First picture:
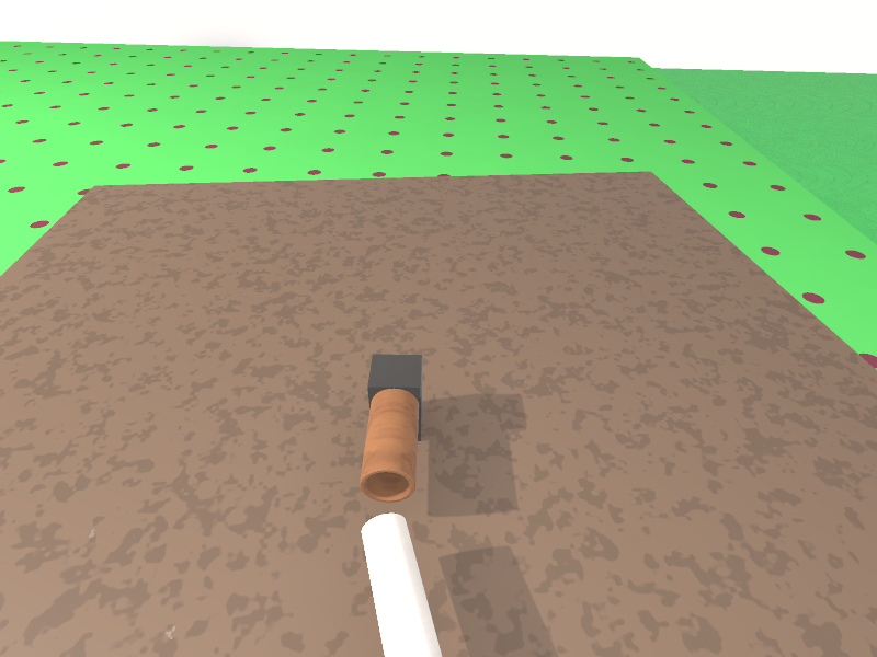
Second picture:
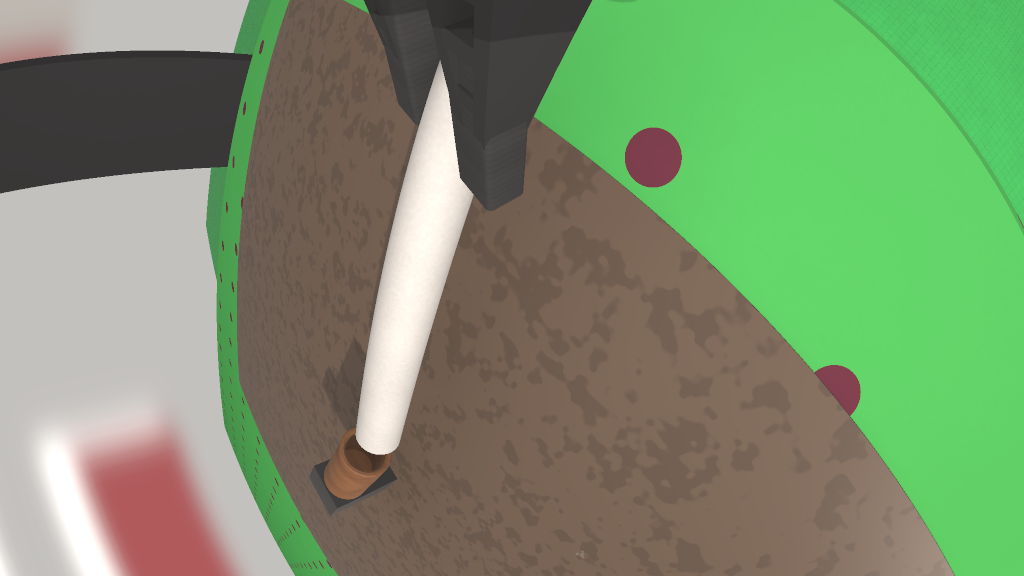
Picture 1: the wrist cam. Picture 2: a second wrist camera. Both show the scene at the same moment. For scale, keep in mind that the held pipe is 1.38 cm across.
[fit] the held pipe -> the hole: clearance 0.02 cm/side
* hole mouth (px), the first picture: (387, 486)
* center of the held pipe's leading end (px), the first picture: (383, 527)
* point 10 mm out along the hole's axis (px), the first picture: (385, 514)
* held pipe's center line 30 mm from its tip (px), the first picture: (406, 627)
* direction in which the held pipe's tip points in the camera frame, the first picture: [-0.28, -0.59, 0.76]
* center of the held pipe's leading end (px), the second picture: (377, 435)
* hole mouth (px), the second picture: (366, 450)
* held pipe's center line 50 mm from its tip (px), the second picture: (406, 305)
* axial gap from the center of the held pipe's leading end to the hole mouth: 14.4 mm
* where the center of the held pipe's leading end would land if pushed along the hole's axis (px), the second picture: (366, 450)
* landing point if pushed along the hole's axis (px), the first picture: (387, 487)
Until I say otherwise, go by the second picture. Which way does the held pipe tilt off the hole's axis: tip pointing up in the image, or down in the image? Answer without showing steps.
down
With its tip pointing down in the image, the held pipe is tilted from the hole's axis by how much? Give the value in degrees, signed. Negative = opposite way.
+12
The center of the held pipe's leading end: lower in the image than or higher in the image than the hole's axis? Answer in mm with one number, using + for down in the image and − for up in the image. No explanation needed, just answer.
-0.1
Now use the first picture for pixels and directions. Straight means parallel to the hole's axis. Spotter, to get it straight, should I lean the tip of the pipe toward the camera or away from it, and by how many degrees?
Toward the camera, 2°
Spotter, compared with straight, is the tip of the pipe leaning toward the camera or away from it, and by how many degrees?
Away from the camera, 2°
